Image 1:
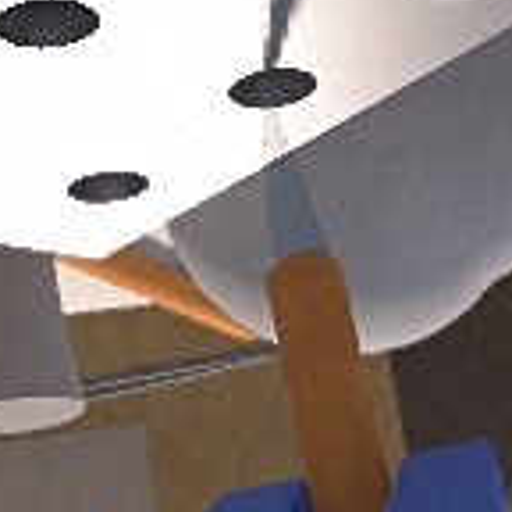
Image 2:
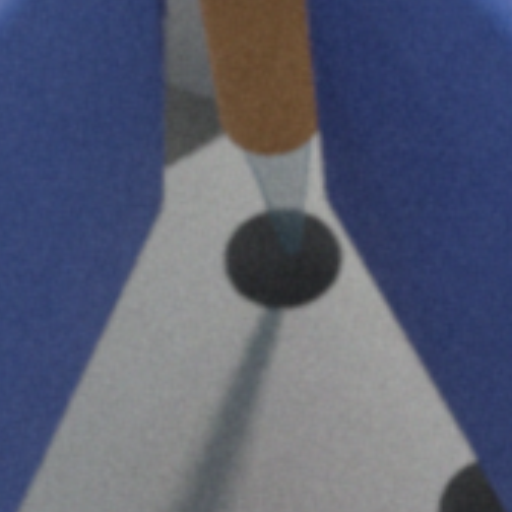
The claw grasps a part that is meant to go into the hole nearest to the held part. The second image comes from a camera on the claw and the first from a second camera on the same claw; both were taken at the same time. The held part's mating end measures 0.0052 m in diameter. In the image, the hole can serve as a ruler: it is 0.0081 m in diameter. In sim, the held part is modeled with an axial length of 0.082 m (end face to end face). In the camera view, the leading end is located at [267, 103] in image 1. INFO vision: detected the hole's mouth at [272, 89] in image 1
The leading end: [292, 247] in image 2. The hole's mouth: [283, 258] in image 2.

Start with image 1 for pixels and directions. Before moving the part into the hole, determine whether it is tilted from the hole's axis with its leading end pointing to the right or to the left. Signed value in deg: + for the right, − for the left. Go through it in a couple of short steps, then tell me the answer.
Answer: Leading end at [267, 103]
30 mm back along its center line: [335, 424]
If it were straight, that would be at [321, 433]
The difference has a component of 15.2 px to the right
At about 12.35 px/mm, that's 15.2 / 12.35 = 1.2 mm
Its tail end leans asin(1.2 / 30) = 2° that way, so its leading end points to the left
So: -2

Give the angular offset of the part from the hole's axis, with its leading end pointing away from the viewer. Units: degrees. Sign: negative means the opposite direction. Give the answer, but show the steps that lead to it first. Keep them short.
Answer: Leading end at [267, 103]
30 mm back along its center line: [335, 424]
If it were straight, that would be at [321, 433]
The difference has a component of 4.9 px toward the viewer
At about 2.82 px/mm, that's 4.9 / 2.82 = 1.7 mm
Its tail end leans asin(1.7 / 30) = 3° that way, so its leading end points away from the viewer
So: 3
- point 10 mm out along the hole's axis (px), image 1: [290, 193]
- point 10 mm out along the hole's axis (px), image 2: [278, 172]
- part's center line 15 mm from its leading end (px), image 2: [274, 124]
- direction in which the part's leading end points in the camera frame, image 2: [0.08, 0.65, 0.76]
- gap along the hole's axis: 1.3 mm
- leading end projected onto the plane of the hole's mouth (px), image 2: [293, 258]
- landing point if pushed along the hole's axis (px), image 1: [265, 90]
